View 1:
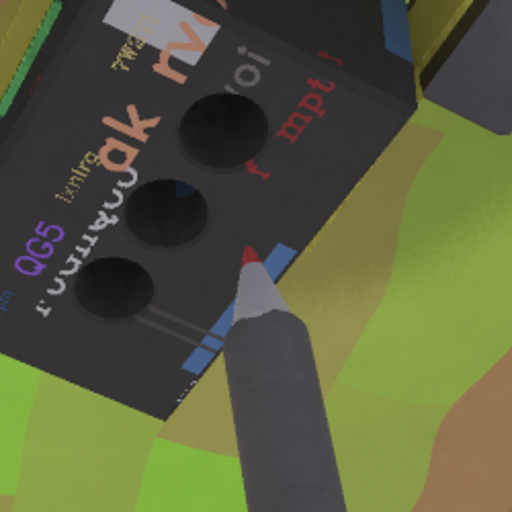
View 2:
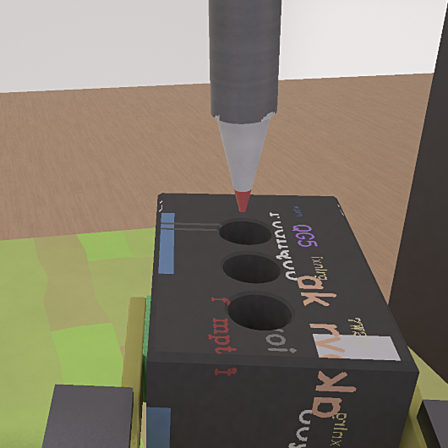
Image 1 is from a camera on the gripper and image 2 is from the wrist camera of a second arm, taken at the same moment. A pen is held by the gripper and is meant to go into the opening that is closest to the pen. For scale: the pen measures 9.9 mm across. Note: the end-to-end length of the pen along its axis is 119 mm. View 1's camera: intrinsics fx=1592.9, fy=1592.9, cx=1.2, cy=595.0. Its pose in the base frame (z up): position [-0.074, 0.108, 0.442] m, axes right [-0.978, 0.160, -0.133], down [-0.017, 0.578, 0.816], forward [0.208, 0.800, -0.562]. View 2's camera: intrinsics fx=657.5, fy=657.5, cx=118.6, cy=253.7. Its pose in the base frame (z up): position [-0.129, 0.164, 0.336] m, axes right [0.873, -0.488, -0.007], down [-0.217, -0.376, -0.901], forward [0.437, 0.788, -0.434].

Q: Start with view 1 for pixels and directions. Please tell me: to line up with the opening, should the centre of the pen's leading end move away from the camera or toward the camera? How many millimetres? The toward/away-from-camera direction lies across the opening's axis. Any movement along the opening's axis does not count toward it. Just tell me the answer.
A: Toward, 3 mm

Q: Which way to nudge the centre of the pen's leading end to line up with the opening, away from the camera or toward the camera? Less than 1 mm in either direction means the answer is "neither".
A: Toward

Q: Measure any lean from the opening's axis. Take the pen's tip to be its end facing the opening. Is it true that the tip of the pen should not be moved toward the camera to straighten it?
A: No

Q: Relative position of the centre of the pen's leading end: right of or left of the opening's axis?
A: Right

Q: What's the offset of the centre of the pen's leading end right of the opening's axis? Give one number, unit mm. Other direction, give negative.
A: 3

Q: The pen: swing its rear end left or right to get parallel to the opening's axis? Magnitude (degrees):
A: Left, 6°

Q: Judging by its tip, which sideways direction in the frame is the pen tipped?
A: Left
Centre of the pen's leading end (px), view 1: [248, 249]
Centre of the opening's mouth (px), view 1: [223, 133]
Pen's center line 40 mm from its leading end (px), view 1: [291, 480]
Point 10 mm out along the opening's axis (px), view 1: [222, 181]
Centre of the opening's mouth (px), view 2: [259, 309]
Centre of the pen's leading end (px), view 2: [242, 210]
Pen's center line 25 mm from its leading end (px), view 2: [244, 63]
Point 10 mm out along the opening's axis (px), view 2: [264, 261]
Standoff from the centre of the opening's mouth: 19 mm
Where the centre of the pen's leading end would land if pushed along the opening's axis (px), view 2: [234, 305]
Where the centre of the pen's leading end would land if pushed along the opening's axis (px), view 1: [248, 154]
